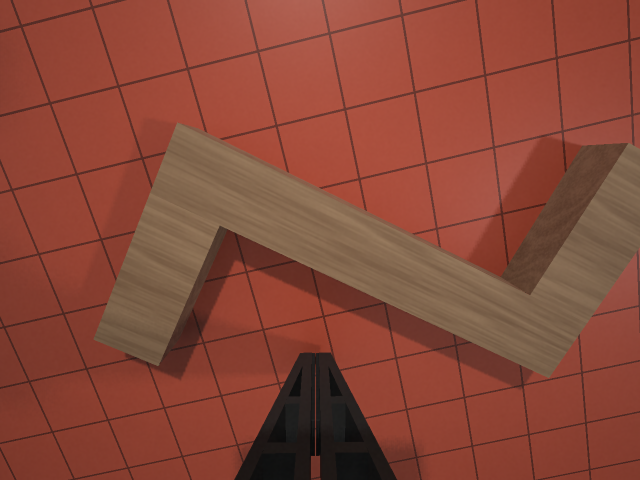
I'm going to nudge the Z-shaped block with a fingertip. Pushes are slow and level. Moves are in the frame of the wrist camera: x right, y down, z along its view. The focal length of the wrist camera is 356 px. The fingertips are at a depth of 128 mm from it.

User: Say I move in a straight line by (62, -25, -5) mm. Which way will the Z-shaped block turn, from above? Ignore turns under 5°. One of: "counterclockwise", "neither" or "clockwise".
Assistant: counterclockwise
